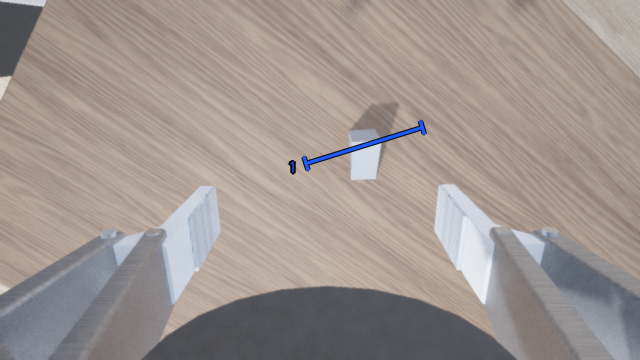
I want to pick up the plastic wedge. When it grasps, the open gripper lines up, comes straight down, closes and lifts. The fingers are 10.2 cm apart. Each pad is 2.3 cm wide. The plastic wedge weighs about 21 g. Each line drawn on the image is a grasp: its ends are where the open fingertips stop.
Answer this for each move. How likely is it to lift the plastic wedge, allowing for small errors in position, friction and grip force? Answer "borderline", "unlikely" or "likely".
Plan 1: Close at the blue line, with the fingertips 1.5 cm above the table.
likely
